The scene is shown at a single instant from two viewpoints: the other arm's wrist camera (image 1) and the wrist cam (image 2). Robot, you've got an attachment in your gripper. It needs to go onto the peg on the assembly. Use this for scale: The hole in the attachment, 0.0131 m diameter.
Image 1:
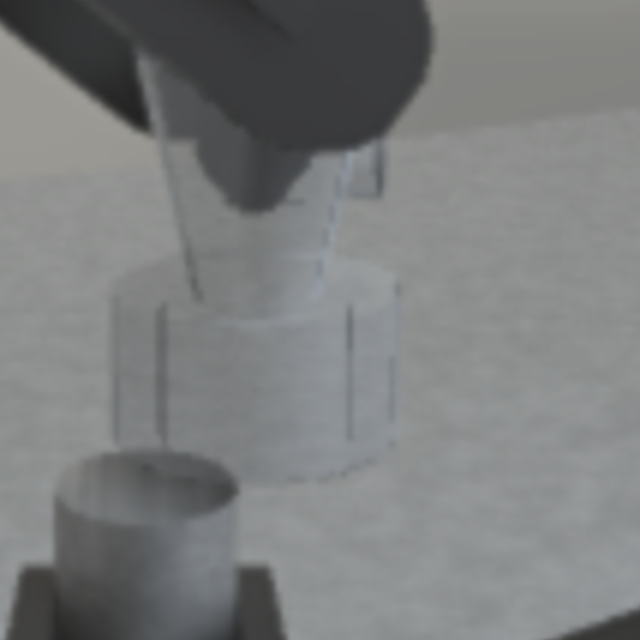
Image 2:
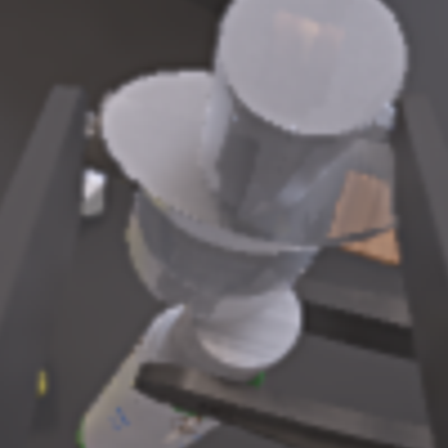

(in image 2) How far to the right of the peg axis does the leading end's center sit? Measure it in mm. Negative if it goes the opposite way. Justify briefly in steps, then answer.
Leading end at (216, 238), peg at (246, 315)
Gap along the axis ≈ 1.2 mm
Pushed straight on, it lands at (214, 241)
Its miss has a component of 31.9 px to the left
Scale that way ≈ 8.89 px/mm
Offset = 31.9 / 8.89 = 3.6 mm
Final answer: -3.6

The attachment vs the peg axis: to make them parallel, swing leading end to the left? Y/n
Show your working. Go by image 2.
Leading end at (216, 238)
50 mm back along its center line: (308, 59)
If it were straight, that would be at (336, 61)
The difference has a component of 27.3 px to the left
At about 12.34 px/mm, that's 27.3 / 12.34 = 2.2 mm
Its back end leans asin(2.2 / 50) = 3° that way, so its leading end points to the right
Final answer: Yes

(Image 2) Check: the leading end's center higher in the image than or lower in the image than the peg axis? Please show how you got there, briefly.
Leading end at (216, 238), peg at (246, 315)
Gap along the axis ≈ 1.2 mm
Pushed straight on, it lands at (214, 241)
Its miss has a component of 73.1 px toward the top of the picture
Scale that way ≈ 8.29 px/mm
Offset = 73.1 / 8.29 = 8.8 mm
Final answer: Higher
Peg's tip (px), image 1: (145, 485)
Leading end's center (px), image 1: (255, 434)
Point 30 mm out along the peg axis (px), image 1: (145, 37)
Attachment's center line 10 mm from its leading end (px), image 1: (255, 295)
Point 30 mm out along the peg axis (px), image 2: (316, 243)
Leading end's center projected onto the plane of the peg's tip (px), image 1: (254, 450)

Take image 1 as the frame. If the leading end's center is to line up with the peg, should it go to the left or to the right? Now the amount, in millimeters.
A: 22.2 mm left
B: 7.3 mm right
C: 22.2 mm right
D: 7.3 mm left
D

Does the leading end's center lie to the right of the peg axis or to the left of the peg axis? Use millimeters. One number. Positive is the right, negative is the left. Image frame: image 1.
+7.3
